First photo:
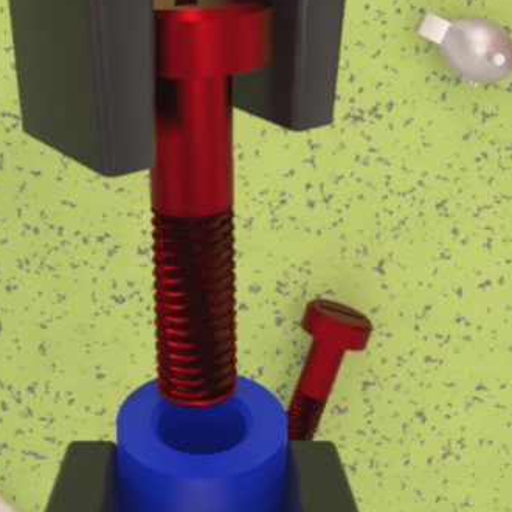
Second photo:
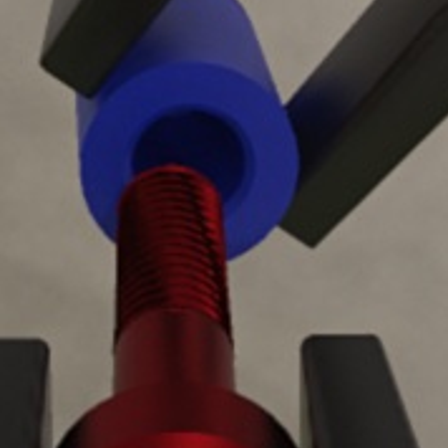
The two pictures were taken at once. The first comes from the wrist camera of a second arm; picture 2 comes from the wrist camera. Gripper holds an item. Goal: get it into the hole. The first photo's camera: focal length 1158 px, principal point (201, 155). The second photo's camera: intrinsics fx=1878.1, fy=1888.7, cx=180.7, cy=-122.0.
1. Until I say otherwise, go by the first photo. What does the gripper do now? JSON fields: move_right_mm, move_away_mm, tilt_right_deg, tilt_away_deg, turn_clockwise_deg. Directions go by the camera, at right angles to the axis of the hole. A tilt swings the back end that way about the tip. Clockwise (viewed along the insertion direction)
{"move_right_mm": 0.5, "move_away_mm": -3.9, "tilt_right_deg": 1, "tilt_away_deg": -7, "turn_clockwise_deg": 0}
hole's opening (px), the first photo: (201, 420)
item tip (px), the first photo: (197, 388)
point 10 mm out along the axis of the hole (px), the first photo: (201, 350)
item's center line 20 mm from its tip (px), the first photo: (193, 235)
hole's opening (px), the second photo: (189, 167)
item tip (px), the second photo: (170, 210)
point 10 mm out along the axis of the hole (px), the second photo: (198, 208)
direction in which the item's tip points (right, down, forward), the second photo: [-0.02, -0.33, 0.95]
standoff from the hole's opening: 1.7 mm
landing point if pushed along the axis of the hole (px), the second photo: (168, 203)
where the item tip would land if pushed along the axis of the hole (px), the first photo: (197, 399)

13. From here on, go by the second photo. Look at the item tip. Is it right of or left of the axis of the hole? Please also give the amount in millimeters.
2.5 mm left

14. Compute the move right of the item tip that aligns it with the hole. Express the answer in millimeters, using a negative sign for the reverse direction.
2.5

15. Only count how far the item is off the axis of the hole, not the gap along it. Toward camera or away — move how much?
3.1 mm toward the camera.

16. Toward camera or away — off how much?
3.1 mm away from the camera.
